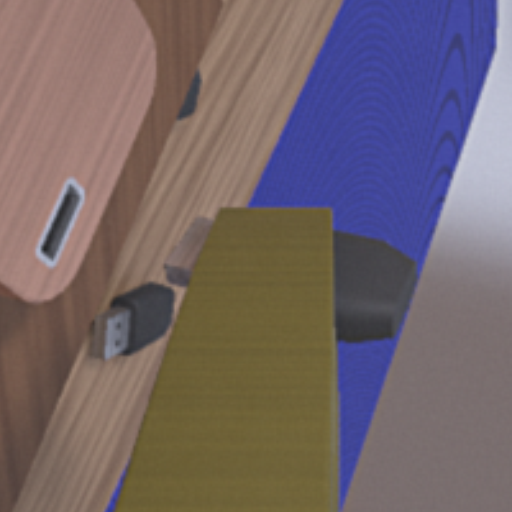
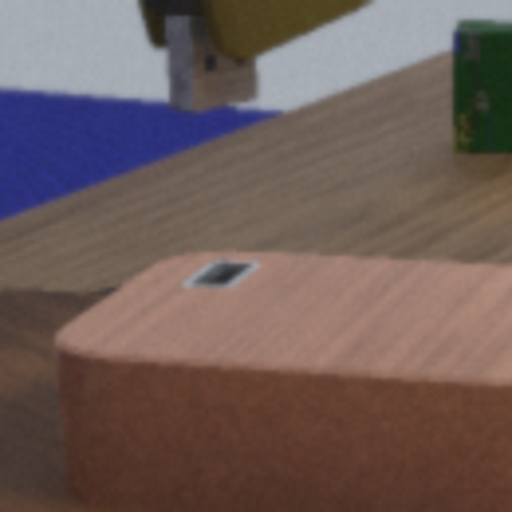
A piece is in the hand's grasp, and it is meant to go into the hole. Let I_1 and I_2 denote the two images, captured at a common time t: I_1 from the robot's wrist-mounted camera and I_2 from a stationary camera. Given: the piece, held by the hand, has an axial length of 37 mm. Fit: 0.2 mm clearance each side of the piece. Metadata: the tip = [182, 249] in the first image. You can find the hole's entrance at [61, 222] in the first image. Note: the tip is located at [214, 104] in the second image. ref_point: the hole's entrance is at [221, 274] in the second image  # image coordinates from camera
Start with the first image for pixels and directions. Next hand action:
Twist the piece 25 deg anticlockwise, as seen from its rear end. Then guide it straight in.
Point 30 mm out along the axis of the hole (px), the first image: [229, 260]
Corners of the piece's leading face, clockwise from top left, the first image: [197, 215], [200, 236], [166, 284], [162, 263]
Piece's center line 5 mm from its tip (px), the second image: [212, 63]
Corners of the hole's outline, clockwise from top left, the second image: [188, 284], [219, 262], [253, 264], [224, 286]
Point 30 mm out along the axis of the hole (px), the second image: [210, 38]
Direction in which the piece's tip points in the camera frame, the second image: [0.01, 0.89, 0.46]
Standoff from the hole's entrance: 21.9 mm
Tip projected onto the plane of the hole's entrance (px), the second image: [221, 274]
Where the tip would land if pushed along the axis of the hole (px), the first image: [61, 221]
